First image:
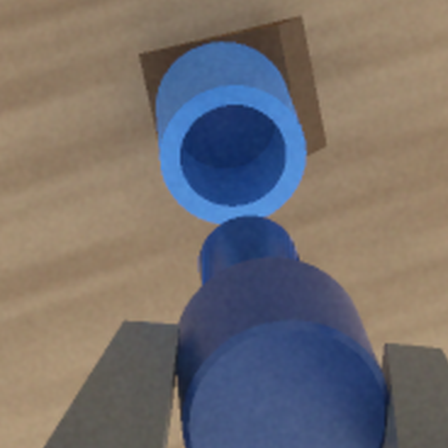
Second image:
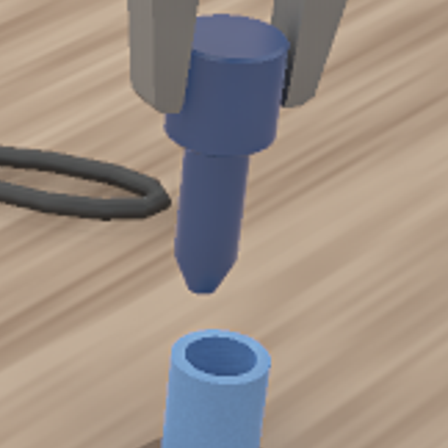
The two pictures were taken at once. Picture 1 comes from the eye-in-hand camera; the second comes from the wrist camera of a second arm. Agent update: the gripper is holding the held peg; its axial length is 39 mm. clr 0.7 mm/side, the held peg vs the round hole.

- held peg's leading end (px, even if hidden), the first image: (243, 243)
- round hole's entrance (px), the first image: (233, 155)
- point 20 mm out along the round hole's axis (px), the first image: (248, 226)
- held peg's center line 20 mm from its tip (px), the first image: (263, 323)
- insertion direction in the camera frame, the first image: [-0.13, -0.25, 0.96]
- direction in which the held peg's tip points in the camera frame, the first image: [-0.14, -0.23, 0.96]
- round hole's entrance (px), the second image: (220, 356)
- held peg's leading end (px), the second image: (201, 287)
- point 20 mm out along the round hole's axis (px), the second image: (235, 233)
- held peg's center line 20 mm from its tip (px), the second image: (216, 162)
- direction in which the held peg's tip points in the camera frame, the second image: [-0.03, 0.84, 0.54]
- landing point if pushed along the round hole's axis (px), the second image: (196, 336)
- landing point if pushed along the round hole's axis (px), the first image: (237, 213)
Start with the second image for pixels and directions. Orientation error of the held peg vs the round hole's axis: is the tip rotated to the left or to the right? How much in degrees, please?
0°
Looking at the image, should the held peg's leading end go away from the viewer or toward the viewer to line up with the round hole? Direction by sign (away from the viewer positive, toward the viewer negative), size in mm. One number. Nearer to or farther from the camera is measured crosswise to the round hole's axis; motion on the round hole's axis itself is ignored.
-4.5
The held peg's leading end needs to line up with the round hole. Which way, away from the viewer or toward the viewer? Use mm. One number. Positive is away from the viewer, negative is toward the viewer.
-4.5
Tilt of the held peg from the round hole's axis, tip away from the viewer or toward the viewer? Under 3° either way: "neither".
neither
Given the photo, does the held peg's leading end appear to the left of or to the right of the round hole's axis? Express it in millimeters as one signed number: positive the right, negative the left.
-3.8
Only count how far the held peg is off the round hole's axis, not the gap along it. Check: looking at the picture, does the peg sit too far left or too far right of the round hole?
Too far left
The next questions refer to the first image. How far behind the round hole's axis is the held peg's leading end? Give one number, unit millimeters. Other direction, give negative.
+5.8
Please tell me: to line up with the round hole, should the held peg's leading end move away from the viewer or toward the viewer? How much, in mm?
5.8 mm toward
